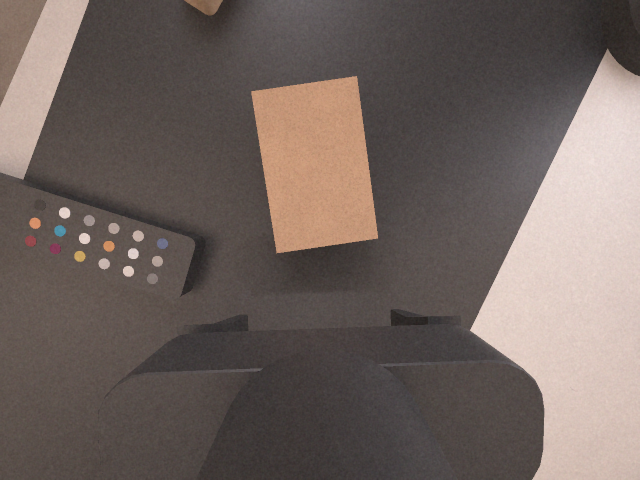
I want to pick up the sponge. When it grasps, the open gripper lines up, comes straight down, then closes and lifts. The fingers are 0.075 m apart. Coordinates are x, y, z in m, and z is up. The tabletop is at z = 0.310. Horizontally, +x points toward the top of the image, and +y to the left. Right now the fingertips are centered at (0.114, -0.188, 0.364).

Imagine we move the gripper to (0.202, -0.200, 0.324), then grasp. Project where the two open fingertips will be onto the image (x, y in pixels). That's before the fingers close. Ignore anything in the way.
(279, 167) and (395, 164)

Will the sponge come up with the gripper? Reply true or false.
false

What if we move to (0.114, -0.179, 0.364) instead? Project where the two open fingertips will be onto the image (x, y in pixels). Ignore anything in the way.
(230, 323) and (373, 318)

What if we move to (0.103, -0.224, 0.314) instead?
(316, 313) and (422, 309)

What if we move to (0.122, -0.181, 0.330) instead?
(249, 292) and (365, 288)

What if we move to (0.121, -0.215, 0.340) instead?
(301, 298) and (424, 294)
